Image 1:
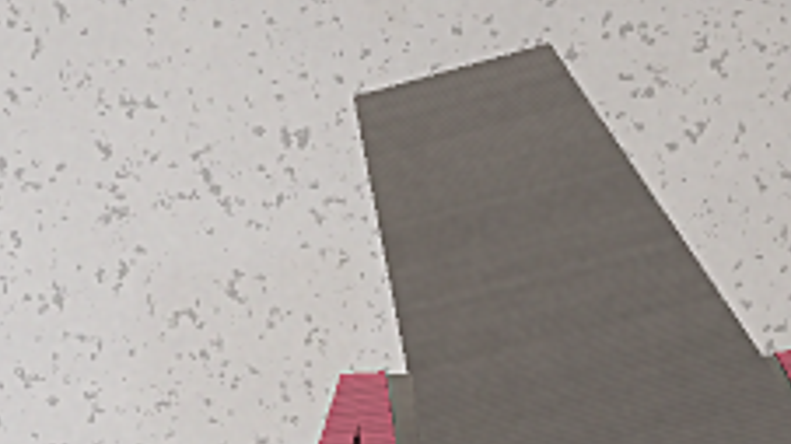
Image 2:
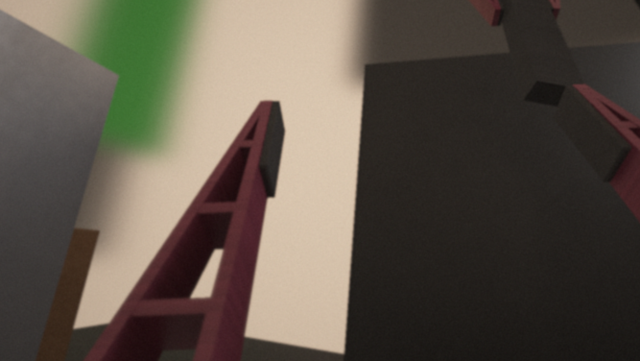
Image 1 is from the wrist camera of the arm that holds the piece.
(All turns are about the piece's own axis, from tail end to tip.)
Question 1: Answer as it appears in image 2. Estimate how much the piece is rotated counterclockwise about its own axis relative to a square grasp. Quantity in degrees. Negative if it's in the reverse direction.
-12
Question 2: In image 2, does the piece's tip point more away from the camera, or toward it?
toward
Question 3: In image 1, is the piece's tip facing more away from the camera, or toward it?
away
